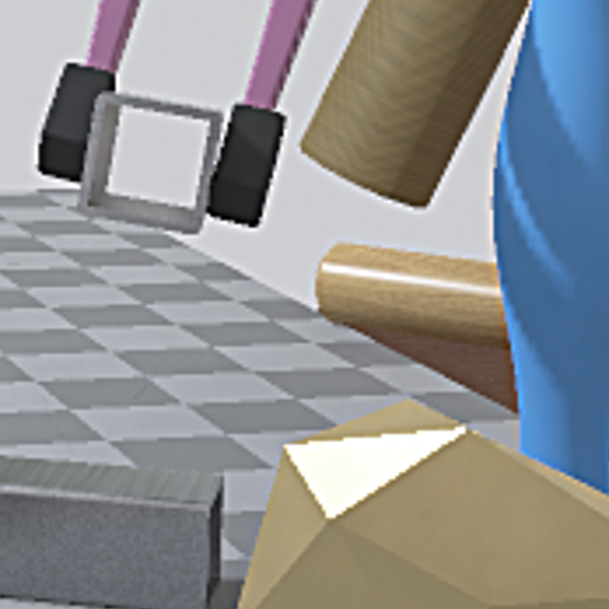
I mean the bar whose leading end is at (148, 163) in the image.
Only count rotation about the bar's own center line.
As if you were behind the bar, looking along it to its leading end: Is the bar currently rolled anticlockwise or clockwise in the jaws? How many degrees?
Clockwise, 4 degrees
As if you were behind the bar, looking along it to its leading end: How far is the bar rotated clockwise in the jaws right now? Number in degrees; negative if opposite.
4
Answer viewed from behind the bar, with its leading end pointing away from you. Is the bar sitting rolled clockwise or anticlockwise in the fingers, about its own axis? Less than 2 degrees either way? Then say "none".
Clockwise
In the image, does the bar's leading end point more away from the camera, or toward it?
Toward
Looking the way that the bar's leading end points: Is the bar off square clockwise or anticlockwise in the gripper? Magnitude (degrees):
Clockwise, 4 degrees
